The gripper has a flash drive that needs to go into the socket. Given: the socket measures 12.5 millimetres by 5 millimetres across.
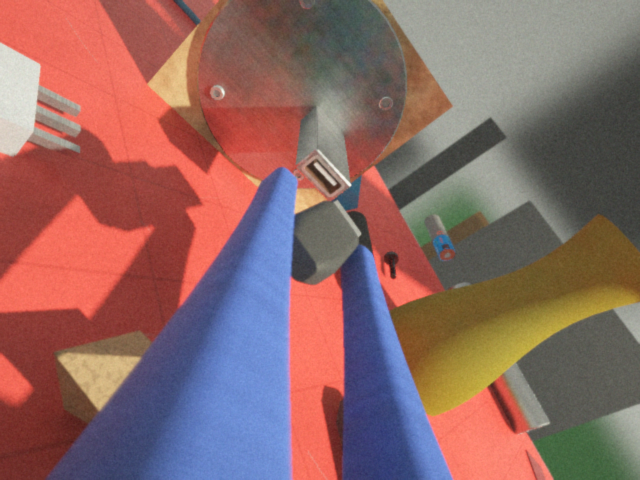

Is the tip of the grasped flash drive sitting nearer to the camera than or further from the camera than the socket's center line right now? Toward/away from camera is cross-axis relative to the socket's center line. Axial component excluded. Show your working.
Tip at (343,221), socket at (323,177)
Gap along the axis ≈ 15.3 mm
Pushed straight in, it lands at (341,194)
Its miss has a component of 19.0 px further from the camera
Scale that way ≈ 2.83 px/mm
Offset = 19.0 / 2.83 = 6.7 mm
So: Further
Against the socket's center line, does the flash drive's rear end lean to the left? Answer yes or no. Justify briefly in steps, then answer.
Tip at (343,221)
30 mm back along its center line: (310,245)
If it were straight, that would be at (350,293)
The difference has a component of 36.4 px to the left
At about 4.51 px/mm, that's 36.4 / 4.51 = 8.1 mm
Its rear end leans asin(8.1 / 30) = 16° that way, so its tip points to the right
So: Yes
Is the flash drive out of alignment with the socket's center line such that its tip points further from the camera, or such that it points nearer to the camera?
Further
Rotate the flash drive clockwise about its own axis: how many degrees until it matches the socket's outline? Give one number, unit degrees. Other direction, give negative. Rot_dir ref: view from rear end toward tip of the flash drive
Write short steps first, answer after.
Across its tip, its midline runs from (331,204) to (355,237)
Matched to the socket, that would run from (331,204) to (355,237)
So it's rolled about 0°
So: 0
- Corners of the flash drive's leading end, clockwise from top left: (325,208), (337,199), (361,233), (349,242)
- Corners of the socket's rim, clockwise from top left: (303,167), (316,157), (342,185), (330,195)
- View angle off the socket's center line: 27°
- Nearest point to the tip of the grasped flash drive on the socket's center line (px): (323,201)
